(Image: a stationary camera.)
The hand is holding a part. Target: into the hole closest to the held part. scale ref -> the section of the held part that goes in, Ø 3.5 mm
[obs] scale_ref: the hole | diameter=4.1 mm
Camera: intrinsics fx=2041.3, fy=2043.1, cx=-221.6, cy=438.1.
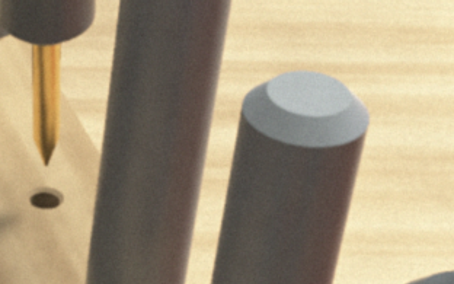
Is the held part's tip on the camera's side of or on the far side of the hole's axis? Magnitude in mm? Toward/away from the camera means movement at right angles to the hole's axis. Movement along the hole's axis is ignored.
Camera's side, 2.4 mm
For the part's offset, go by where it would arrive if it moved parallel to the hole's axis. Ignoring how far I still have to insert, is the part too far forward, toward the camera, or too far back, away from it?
It's too far forward.
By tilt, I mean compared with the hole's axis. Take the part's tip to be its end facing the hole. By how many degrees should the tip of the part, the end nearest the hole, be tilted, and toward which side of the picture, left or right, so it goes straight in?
4° to the left
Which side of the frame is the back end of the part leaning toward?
Left
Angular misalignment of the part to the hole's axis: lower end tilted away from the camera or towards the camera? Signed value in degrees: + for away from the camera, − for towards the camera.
10
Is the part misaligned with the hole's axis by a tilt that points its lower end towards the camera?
No
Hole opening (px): [45, 197]
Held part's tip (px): [46, 164]
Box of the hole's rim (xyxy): [30, 189, 60, 206]
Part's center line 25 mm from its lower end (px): [46, 16]
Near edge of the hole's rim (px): [44, 206]
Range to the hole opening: 27.7 cm
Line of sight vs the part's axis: 46 deg
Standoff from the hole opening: 6.9 mm
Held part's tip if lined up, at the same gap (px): [49, 154]
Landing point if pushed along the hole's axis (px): [41, 208]
